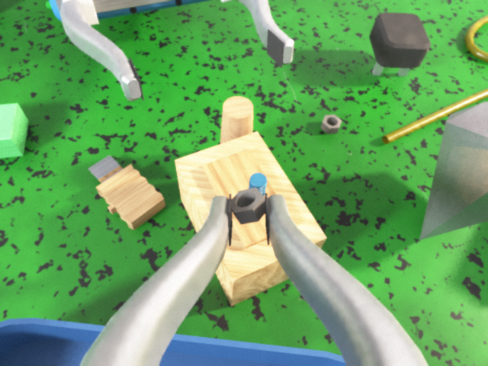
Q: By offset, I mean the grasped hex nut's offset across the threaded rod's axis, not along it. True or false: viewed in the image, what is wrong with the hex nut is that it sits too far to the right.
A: False
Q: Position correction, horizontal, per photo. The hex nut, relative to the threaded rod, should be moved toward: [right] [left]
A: Right
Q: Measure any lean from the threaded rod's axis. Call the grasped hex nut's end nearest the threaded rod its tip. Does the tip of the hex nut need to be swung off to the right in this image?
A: No.
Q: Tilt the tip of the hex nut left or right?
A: Left
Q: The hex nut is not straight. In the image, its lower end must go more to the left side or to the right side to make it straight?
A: left
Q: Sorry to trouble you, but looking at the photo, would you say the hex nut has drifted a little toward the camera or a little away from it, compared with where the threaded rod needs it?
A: toward
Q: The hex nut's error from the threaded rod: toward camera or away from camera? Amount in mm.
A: Toward camera, 21.6 mm.
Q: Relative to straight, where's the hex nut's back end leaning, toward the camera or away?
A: It's leaning away from the camera.
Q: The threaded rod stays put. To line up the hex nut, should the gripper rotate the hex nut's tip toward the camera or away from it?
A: Rotate the tip 17° away from the camera.
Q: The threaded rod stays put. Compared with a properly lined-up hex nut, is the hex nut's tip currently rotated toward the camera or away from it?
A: The tip is rotated 17° toward the camera.
